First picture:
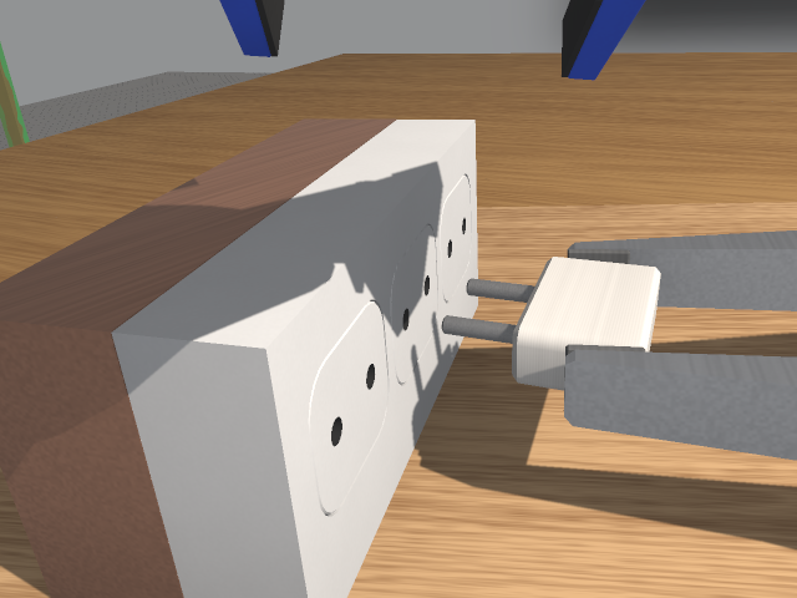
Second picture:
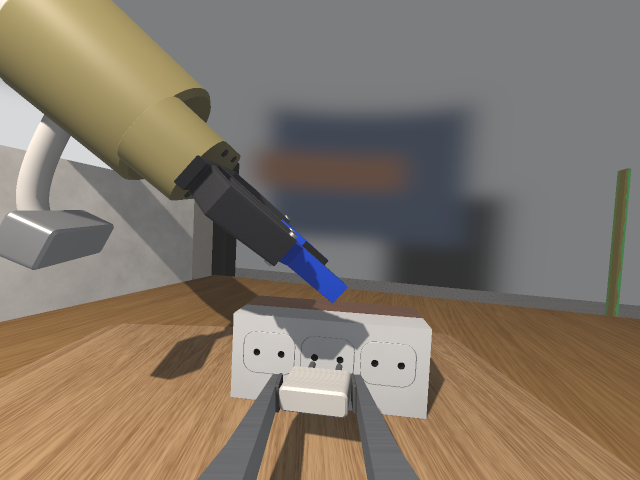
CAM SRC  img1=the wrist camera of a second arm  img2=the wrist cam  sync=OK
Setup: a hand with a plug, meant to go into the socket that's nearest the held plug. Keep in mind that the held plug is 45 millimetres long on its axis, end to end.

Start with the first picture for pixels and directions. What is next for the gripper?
Tilt the plug's tail end 3 deg up in the image and 4 deg away from the camera, pivoting on its tip. Twist it 3 deg clockwise, as seen from its tail end. Then slide it straight in.
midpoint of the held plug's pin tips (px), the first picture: [456, 304]
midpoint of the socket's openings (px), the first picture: [417, 301]
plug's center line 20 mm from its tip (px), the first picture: [538, 315]
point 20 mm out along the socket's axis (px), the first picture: [497, 308]
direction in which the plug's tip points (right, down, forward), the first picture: [-0.92, -0.12, 0.36]
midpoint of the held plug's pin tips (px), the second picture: [326, 365]
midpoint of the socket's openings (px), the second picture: [327, 358]
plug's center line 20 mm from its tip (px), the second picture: [320, 379]
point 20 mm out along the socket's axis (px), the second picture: [324, 371]
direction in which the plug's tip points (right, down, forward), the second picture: [0.19, -0.04, 0.98]
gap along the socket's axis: 10 mm
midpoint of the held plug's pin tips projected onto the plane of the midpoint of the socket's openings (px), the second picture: [327, 358]
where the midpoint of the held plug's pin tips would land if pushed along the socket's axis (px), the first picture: [417, 301]
